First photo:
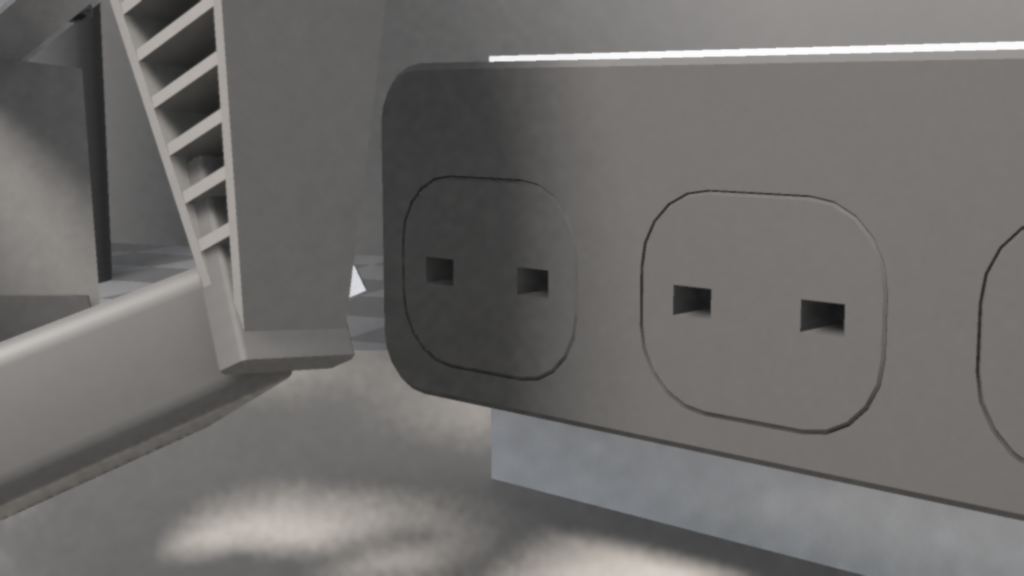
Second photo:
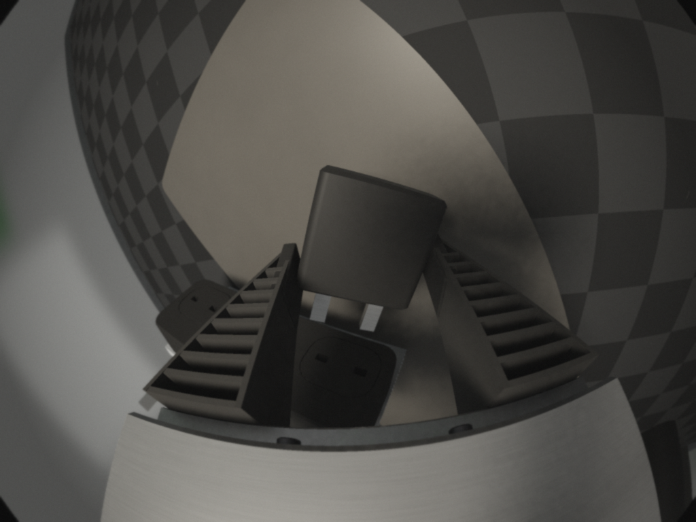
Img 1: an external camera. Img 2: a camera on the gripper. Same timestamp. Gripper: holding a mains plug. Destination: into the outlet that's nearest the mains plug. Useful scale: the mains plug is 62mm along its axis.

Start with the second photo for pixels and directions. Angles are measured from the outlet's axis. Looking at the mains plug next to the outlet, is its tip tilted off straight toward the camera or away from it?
Its tip is tilted off toward the camera.

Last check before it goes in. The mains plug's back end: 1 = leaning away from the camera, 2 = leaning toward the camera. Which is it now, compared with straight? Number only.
1

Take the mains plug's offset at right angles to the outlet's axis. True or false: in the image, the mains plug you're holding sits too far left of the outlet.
False

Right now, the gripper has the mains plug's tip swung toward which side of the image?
Left

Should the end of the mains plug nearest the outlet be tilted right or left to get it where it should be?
right

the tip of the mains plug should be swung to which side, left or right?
right

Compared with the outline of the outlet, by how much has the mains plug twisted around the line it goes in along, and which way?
Anticlockwise, 24°.

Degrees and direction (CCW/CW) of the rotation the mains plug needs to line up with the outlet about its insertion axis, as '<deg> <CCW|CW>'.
24 CW

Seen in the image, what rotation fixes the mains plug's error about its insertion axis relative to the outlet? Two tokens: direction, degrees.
clockwise 24
